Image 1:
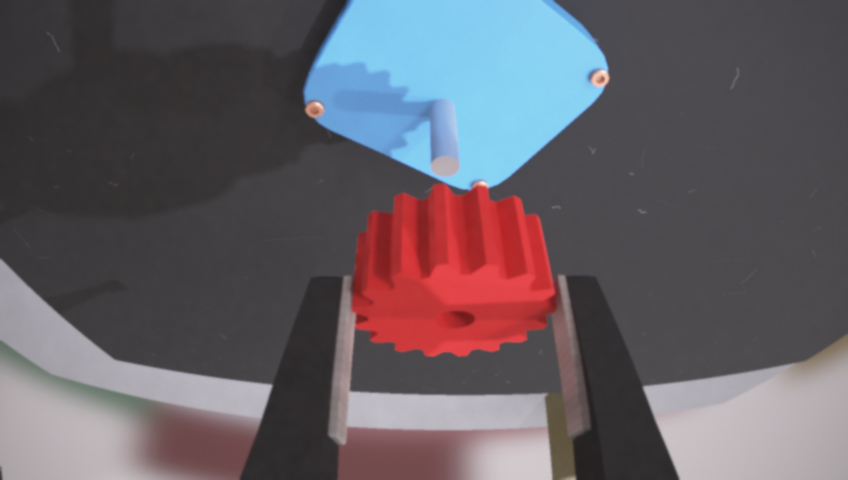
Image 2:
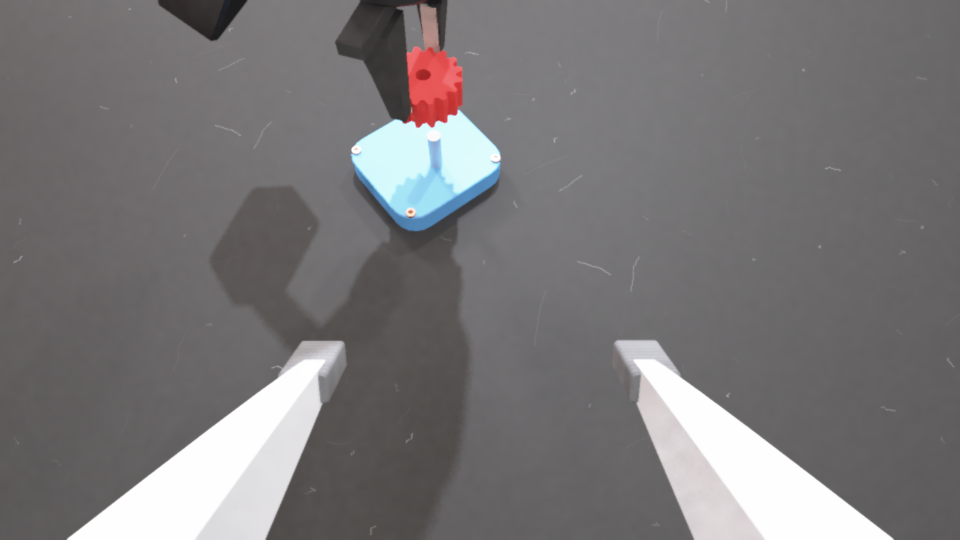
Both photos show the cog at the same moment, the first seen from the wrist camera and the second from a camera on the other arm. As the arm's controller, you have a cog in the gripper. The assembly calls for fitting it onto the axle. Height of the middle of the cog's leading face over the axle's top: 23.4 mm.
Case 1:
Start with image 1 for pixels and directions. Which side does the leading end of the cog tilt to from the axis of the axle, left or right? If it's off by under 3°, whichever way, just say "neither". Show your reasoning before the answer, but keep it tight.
Leading end at [450, 247]
10 mm back along its center line: [453, 296]
If it were straight, that would be at [452, 296]
The difference has a component of 0.6 px right
At about 5.97 px/mm, that's 0.6 / 5.97 = 0.1 mm
Its back end leans asin(0.1 / 10) = 1° that way, so its leading end points left
=> neither
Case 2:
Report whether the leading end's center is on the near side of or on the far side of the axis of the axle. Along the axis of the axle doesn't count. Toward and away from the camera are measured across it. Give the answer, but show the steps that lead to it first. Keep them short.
Image 1: leading end at [450, 247], axle at [445, 166]
Image 2: leading end at [425, 99], axle at [433, 135]
Let g be the gap along the axis, d the offset away from image 1's camera, and s the offset to the right in image 1
s ≈ 0.4 mm
In image 1 it looks 14.5 mm out along the axis: 0.69 g + 0.72 d = 14.5
In image 2 it looks -2.1 mm across the axis (right is positive): 0.94 d + 0.35 s = -2.1
Solving: g = 23.5 mm, d = -2.4 mm
=> near side
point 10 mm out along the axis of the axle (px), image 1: [446, 200]
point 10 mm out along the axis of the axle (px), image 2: [432, 121]
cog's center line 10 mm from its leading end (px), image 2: [423, 82]
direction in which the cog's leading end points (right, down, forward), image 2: [-0.01, 0.45, 0.89]
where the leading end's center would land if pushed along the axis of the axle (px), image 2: [429, 134]
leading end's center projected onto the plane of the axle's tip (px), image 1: [446, 158]
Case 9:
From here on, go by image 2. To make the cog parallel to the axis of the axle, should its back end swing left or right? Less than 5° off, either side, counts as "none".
none
